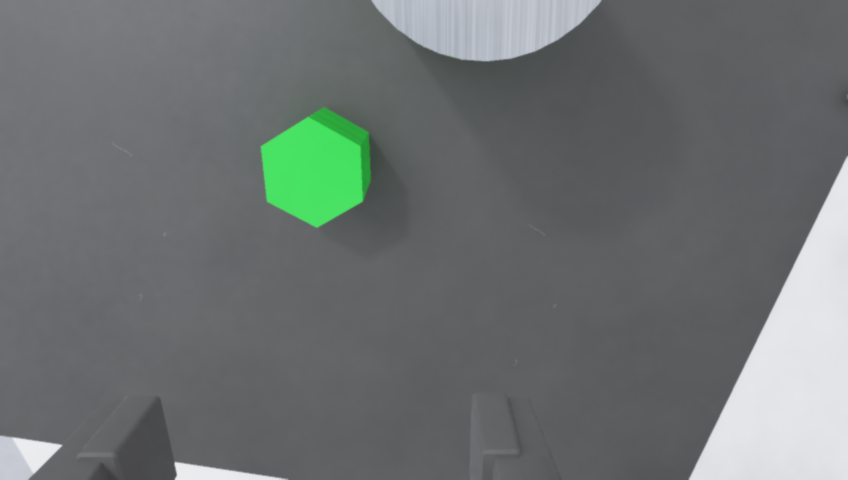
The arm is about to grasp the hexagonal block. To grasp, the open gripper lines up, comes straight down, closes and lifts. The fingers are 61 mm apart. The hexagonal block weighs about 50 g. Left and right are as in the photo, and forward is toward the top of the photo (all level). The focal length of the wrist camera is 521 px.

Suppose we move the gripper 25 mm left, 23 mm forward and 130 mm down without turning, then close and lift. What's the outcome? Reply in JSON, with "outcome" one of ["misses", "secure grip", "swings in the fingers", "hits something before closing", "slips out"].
{"outcome": "misses"}

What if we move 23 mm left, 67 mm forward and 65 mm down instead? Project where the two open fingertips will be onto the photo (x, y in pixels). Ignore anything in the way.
(151, 73) and (372, 71)

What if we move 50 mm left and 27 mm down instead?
(21, 361) and (263, 360)

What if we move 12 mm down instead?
(195, 397) and (465, 395)

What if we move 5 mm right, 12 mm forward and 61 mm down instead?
(270, 264) and (470, 263)
